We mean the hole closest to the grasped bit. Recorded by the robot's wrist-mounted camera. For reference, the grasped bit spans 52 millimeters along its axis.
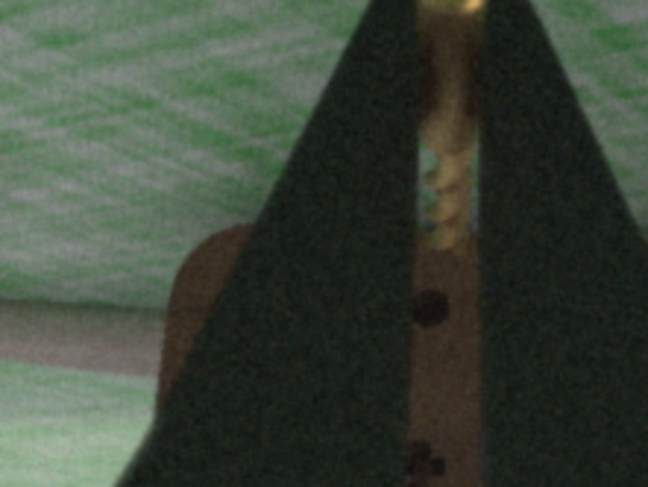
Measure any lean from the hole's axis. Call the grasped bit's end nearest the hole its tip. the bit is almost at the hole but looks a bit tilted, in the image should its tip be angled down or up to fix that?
its tip should be angled down.
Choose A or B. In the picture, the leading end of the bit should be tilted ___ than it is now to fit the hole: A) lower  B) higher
A
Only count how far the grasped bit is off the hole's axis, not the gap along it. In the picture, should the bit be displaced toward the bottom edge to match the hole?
No
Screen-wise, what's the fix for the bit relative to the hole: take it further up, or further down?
Take it further up on the screen.
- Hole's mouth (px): (430, 308)
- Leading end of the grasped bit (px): (447, 243)
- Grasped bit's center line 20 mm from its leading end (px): (448, 171)
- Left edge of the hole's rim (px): (410, 308)
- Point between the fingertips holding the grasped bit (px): (450, 40)
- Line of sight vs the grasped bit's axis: 14 deg
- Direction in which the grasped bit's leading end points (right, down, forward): [-0.02, 0.35, 0.94]
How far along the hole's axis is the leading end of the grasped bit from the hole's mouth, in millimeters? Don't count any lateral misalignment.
Can't tell exactly when looking along the axis: roughly 19 to 36 mm. A side view would help.
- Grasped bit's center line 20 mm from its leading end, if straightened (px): (448, 159)
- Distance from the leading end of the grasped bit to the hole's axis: 3.5 mm
